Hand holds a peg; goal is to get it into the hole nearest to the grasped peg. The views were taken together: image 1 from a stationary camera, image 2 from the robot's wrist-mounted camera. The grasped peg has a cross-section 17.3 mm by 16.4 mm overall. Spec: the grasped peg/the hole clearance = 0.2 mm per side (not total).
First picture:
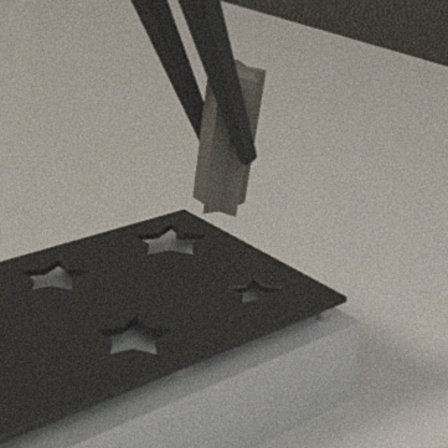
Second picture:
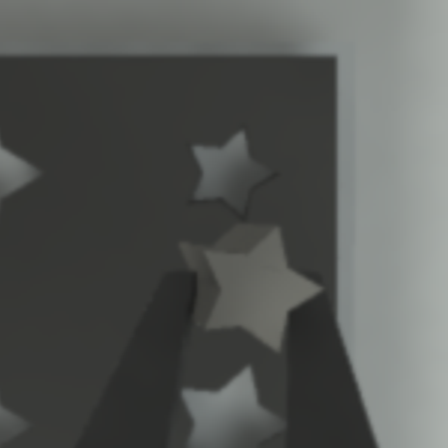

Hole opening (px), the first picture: x=256, y=291
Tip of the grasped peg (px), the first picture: x=218, y=203
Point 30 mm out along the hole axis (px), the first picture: x=258, y=213
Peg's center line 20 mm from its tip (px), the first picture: x=227, y=148
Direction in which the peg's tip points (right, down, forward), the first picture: [-0.14, 0.80, 0.58]
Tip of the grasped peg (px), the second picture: x=221, y=273
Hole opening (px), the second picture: x=228, y=173
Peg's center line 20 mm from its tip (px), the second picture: x=235, y=279
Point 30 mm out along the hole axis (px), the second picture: x=219, y=170
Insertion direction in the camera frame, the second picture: [0.00, -0.08, 1.00]
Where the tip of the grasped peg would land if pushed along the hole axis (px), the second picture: x=233, y=261
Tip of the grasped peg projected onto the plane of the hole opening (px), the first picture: x=218, y=306

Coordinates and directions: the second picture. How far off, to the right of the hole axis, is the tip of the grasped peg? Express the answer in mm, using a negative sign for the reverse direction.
1

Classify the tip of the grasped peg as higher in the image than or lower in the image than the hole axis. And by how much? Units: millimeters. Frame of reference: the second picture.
18 mm lower

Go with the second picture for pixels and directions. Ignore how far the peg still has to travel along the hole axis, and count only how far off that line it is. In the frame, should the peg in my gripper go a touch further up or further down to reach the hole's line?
up

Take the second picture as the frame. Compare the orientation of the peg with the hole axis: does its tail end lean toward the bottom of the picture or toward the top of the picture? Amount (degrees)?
1° up

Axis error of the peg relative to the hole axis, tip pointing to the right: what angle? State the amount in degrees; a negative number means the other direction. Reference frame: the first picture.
-7
